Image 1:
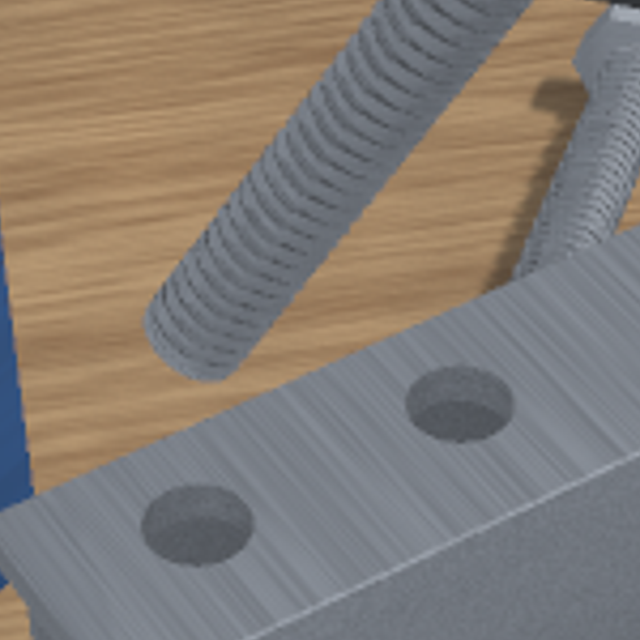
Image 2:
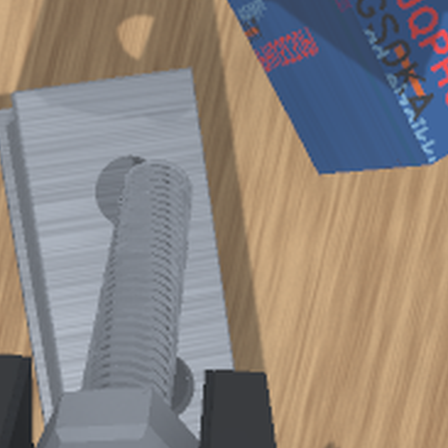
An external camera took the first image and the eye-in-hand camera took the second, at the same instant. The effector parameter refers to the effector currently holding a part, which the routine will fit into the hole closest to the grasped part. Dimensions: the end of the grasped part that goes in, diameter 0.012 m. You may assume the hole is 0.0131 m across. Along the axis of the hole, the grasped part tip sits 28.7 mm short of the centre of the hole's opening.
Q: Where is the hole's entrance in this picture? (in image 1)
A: [197, 524]

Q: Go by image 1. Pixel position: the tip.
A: [188, 341]

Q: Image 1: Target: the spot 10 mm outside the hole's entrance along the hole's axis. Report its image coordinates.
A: [193, 463]

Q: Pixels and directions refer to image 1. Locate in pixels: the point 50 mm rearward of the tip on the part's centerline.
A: [443, 15]

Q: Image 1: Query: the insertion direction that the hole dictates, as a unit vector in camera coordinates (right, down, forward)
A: [0.03, 0.60, 0.80]

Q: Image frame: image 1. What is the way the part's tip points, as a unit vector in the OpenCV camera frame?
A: [-0.50, 0.50, 0.71]

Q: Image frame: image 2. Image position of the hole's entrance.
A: [130, 192]

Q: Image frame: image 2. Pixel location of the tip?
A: [157, 190]

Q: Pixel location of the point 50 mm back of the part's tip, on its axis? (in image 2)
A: [131, 363]

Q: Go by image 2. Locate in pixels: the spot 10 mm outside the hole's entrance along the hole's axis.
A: [140, 191]

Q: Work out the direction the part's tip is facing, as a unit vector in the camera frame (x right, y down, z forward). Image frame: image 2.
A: [0.06, -0.59, 0.81]

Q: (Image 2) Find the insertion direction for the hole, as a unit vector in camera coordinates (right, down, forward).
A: [-0.20, -0.14, 0.97]

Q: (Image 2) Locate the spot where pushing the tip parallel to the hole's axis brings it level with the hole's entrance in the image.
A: [128, 192]

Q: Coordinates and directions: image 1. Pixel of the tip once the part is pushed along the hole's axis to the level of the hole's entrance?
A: [200, 526]

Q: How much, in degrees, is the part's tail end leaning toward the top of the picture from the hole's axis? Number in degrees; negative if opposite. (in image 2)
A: -28

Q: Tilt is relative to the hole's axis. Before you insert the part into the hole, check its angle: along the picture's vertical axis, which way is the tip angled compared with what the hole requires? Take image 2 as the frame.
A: Up

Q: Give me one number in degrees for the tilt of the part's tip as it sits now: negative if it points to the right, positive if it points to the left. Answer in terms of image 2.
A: -14°

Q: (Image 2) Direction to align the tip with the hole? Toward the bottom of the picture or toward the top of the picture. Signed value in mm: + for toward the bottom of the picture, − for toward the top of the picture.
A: -0.1

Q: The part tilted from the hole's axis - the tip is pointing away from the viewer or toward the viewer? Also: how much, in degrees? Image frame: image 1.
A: away, 4°

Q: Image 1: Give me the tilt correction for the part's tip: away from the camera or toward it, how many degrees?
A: Toward the camera, 4°
